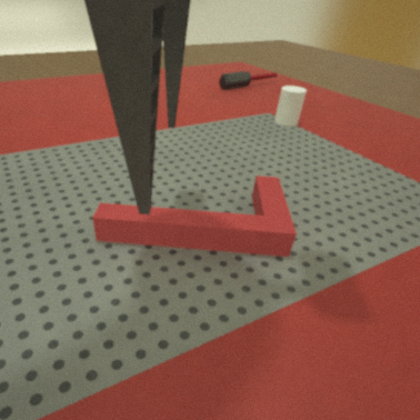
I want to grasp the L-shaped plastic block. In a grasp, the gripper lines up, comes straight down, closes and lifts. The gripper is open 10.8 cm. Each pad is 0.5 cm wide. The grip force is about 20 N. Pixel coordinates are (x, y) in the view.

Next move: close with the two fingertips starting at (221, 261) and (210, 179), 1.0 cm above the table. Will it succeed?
Yes.
